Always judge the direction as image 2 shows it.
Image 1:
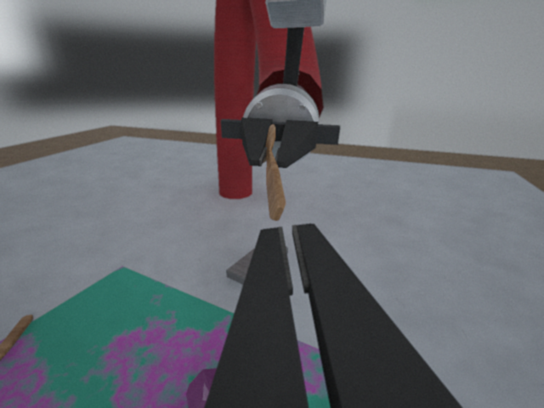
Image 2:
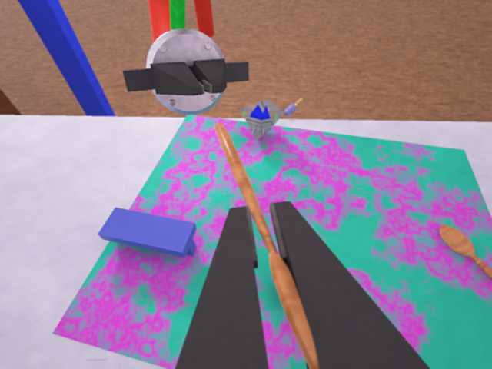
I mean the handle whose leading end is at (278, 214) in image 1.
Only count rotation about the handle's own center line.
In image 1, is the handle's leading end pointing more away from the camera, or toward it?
toward
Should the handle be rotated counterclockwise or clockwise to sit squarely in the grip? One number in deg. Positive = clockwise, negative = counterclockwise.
20
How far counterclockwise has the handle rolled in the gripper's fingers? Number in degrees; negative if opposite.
20
